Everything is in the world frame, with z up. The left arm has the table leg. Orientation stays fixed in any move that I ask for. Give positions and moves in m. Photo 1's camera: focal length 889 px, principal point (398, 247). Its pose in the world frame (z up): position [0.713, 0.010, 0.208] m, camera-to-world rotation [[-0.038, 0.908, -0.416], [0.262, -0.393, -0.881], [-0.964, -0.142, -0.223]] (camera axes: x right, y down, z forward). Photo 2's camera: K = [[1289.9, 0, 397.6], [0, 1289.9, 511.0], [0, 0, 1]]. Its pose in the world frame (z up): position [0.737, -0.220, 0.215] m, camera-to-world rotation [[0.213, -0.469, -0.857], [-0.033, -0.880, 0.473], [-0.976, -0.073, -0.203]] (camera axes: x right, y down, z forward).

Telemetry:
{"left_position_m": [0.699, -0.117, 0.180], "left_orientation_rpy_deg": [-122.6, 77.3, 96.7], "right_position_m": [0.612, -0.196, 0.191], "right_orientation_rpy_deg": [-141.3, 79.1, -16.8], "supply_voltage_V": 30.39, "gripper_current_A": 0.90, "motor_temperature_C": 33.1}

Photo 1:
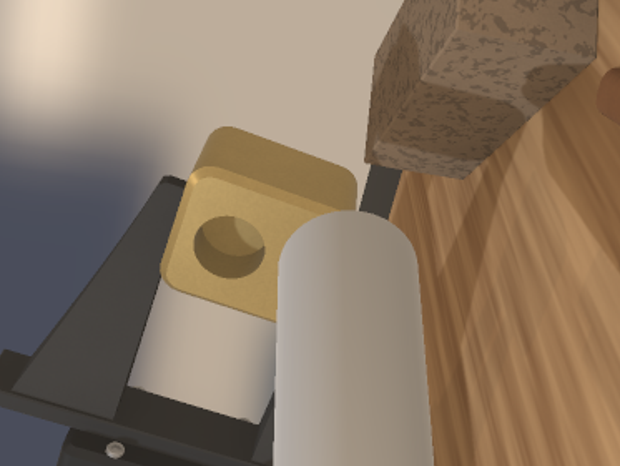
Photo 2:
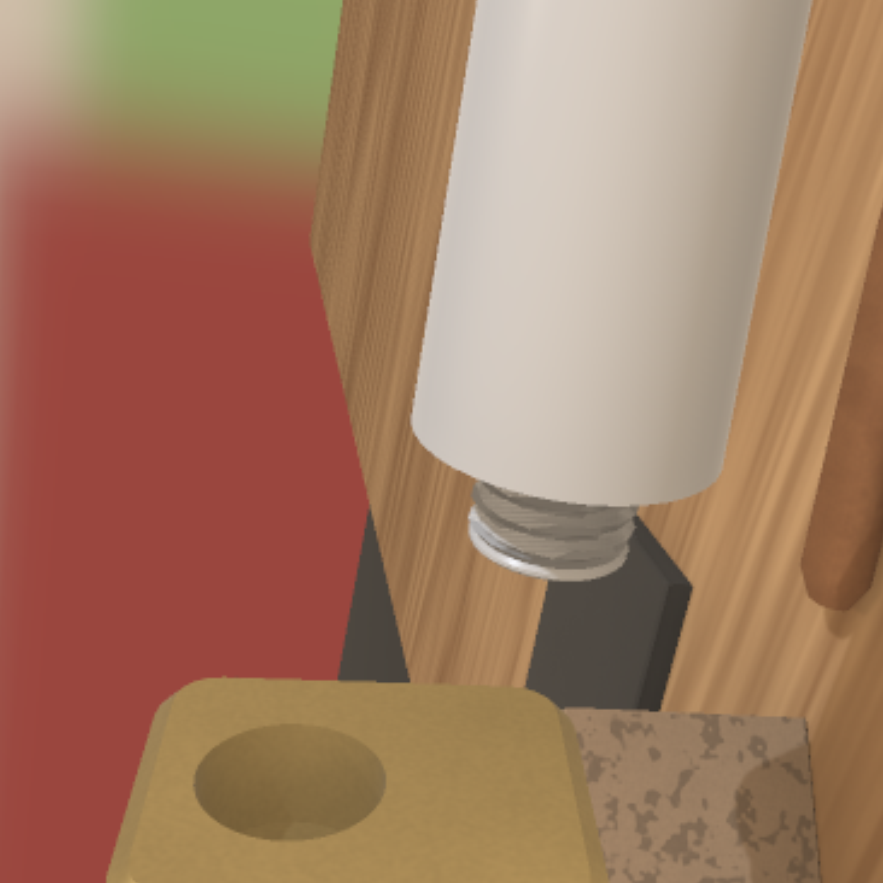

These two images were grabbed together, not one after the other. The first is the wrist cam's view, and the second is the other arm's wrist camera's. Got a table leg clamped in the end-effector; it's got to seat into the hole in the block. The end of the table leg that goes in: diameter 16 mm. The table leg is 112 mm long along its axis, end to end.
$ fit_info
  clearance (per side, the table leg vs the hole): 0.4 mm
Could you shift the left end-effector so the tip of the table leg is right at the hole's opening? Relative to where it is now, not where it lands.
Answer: [-0.005, -0.022, 0.024]
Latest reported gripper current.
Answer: 0.90 A
